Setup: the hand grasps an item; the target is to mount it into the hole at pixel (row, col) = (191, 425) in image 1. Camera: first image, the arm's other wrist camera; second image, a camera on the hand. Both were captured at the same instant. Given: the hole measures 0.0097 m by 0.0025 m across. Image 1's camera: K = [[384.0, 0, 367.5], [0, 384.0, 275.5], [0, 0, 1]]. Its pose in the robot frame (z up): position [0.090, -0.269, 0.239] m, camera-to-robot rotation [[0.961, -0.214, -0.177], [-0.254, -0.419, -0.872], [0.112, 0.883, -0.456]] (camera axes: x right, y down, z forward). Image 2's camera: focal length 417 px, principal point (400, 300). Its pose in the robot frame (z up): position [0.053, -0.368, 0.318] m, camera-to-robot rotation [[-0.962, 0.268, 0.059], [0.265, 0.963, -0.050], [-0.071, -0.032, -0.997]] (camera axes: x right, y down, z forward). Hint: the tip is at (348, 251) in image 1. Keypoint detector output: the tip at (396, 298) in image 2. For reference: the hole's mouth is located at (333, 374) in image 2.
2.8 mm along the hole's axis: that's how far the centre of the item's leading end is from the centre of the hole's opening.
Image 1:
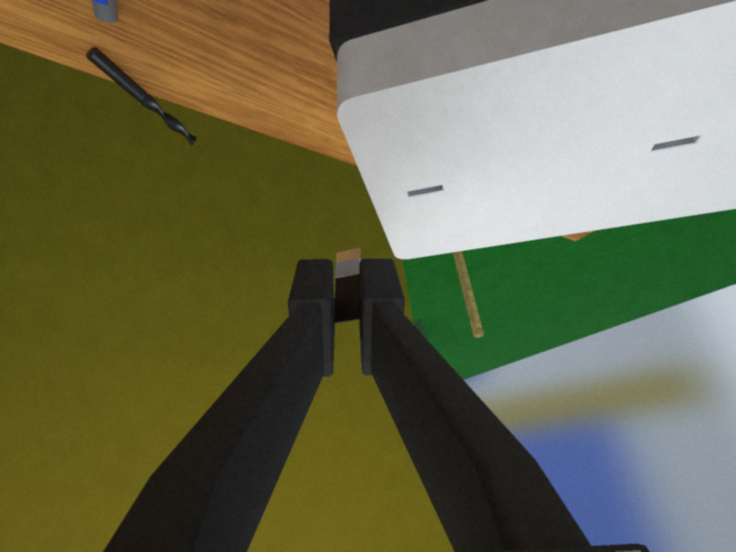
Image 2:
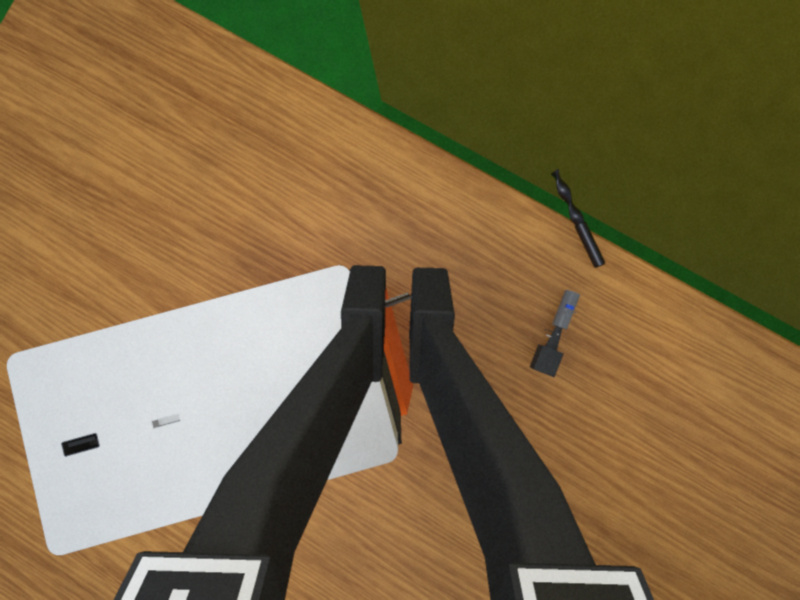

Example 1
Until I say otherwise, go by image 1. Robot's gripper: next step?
Swing the item's tail end 6 deg to the far side, pivoting on its tip. Roll it 5 deg clockwise, as seen from its tail end. Shift the item 24.3 mm right and 25.1 mm to the near side. Then push it straight in.

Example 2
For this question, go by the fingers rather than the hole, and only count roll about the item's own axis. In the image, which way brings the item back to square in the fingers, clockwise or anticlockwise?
clockwise
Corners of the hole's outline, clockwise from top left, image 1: (407, 192), (442, 185), (443, 191), (408, 197)
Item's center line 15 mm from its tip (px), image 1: (347, 289)
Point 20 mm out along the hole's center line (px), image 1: (433, 254)
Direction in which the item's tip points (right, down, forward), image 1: [0.00, -0.85, 0.53]
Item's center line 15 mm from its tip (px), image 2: (397, 300)
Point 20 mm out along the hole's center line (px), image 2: (323, 382)
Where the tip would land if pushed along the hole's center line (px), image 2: (396, 298)
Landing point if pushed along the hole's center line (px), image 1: (348, 243)
